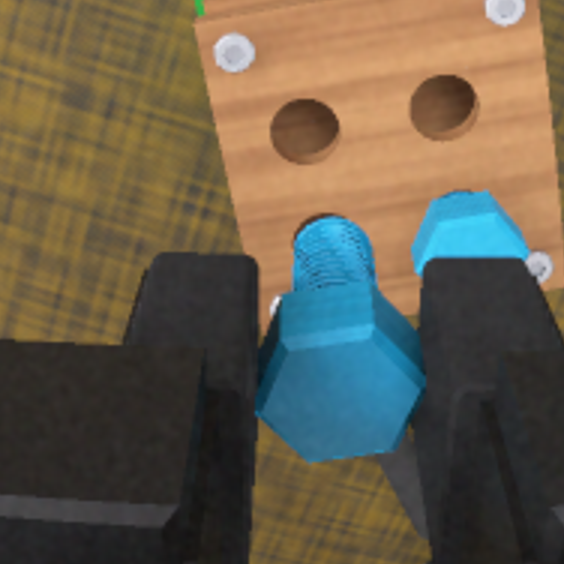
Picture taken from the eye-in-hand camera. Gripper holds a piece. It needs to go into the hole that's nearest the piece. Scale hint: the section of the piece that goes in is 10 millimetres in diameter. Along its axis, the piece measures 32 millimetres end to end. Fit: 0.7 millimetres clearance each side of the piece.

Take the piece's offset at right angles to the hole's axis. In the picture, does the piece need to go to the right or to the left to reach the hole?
It needs to go to the left.
